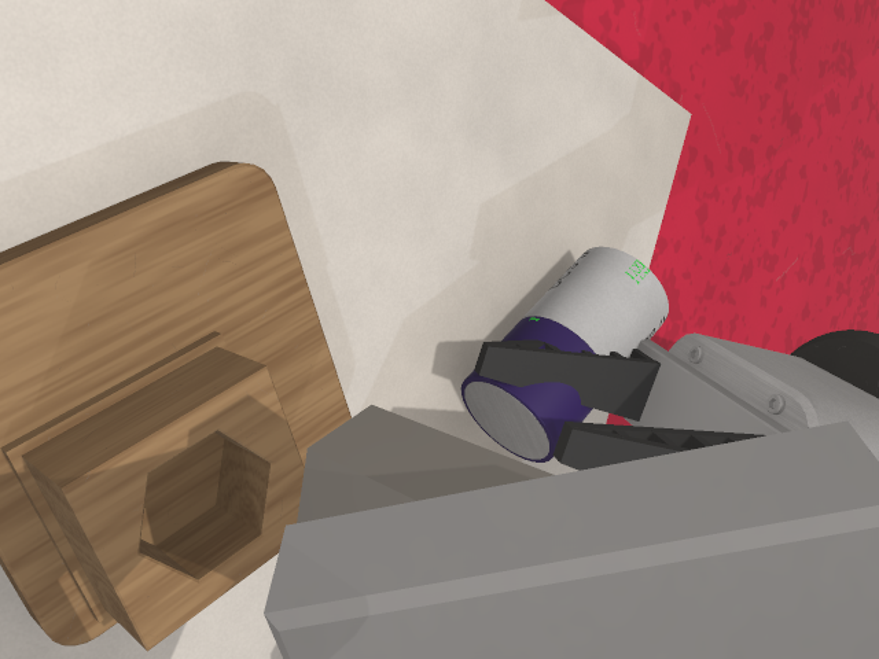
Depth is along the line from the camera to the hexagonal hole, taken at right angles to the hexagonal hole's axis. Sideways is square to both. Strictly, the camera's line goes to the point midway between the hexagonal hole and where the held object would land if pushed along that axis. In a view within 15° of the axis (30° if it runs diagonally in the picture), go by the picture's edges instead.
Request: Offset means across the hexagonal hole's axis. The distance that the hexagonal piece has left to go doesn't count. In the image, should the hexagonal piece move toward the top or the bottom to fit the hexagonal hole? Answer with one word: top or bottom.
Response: bottom
